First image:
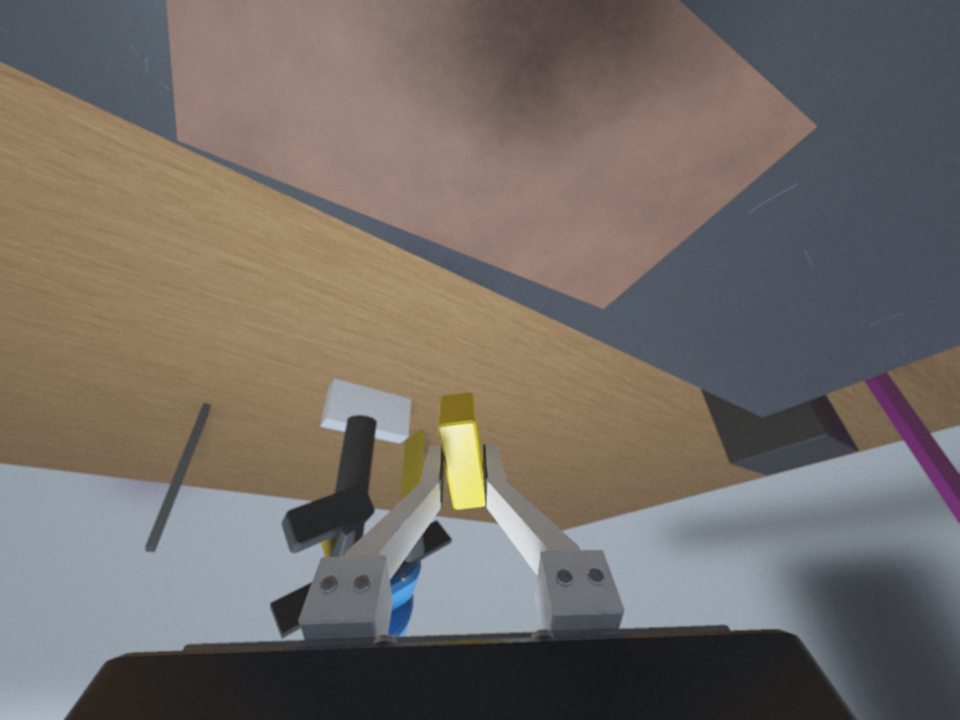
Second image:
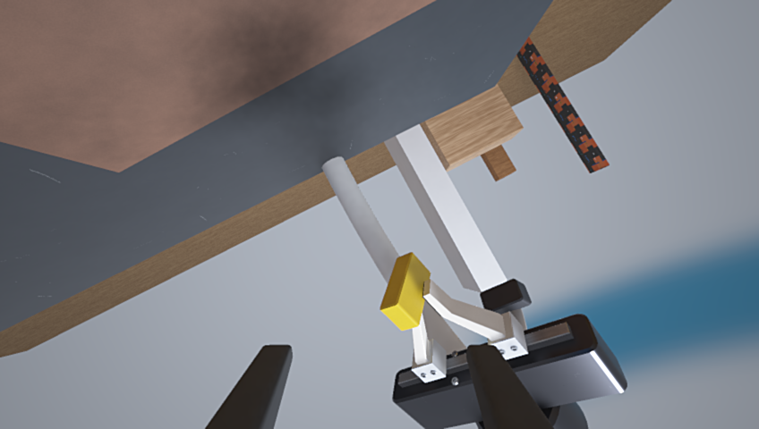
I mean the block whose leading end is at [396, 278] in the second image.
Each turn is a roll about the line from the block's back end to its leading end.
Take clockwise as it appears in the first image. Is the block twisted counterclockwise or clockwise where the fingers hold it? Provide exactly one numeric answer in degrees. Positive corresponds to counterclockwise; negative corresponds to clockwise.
7.5
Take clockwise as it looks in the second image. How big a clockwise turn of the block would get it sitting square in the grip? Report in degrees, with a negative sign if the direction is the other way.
-7.5
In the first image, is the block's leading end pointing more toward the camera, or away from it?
Away
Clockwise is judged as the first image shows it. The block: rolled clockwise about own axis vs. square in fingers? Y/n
No
